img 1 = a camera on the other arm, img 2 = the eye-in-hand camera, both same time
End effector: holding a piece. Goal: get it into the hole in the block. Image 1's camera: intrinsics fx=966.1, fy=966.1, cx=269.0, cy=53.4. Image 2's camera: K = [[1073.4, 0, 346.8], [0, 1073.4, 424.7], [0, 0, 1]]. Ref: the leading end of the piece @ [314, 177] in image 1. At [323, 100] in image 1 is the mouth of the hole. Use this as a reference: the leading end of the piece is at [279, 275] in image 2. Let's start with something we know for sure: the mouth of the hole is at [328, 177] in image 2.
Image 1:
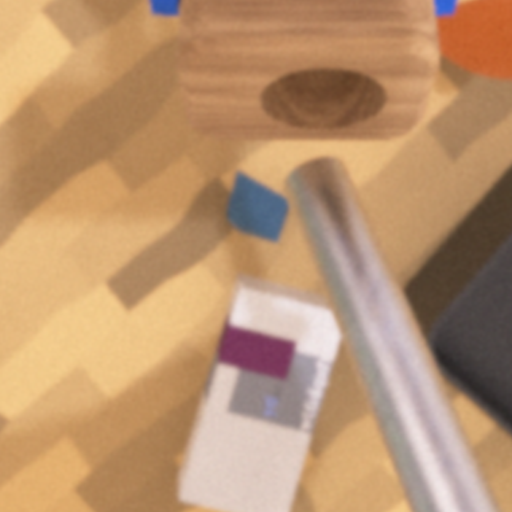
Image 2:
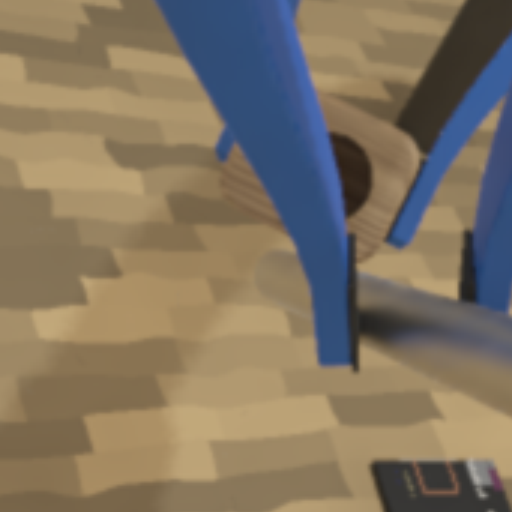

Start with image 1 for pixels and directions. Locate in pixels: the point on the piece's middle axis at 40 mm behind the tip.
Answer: [419, 427]
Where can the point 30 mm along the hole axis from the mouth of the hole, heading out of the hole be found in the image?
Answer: [330, 319]
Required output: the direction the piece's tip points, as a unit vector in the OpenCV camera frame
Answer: [-0.31, -0.72, 0.62]
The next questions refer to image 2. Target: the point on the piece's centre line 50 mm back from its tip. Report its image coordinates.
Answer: [359, 306]
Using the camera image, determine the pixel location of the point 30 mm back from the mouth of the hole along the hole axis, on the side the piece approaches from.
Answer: [317, 179]
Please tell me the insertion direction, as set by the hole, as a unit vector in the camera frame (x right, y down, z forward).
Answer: [0.04, -0.23, 0.97]
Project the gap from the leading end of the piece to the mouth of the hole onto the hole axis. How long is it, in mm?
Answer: 1.9 mm
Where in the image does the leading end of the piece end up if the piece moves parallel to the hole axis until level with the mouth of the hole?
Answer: [280, 274]
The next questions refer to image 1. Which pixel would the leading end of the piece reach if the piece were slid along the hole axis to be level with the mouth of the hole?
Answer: [313, 165]
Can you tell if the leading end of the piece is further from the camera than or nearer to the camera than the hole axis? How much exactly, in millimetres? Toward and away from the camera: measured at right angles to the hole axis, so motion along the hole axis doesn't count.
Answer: further, 21.0 mm
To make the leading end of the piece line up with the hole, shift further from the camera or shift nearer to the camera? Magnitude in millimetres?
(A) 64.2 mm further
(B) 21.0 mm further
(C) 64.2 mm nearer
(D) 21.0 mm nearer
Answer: D
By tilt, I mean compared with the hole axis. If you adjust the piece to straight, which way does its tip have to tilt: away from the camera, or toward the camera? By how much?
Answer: Toward the camera, 8 degrees
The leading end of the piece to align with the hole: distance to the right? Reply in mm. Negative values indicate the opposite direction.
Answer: 1.6
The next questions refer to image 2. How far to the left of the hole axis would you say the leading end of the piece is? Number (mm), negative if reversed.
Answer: 9.6
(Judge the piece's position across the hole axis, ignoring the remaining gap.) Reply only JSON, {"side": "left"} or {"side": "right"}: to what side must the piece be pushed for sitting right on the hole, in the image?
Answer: {"side": "right"}
